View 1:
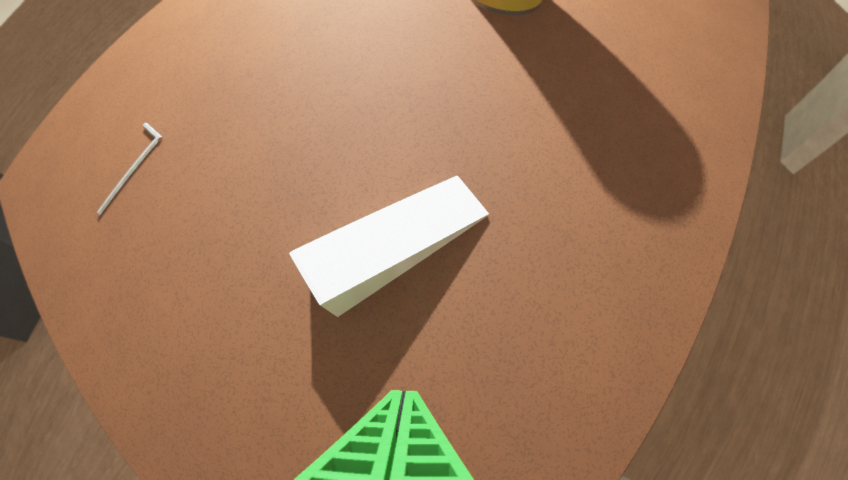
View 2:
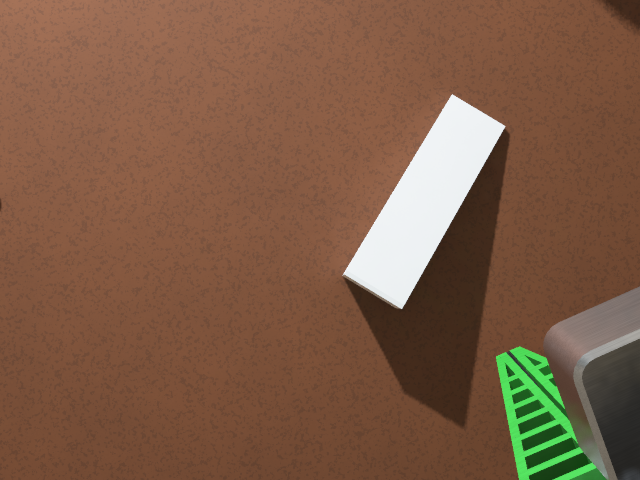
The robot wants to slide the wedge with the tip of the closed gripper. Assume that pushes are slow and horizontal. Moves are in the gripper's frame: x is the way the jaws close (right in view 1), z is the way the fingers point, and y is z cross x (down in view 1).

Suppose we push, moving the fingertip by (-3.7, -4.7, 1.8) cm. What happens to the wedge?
It slides, and turns clockwise by about 15° (seen from above).

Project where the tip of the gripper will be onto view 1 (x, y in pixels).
(329, 291)

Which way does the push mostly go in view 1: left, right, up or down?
up

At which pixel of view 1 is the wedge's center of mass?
(375, 251)
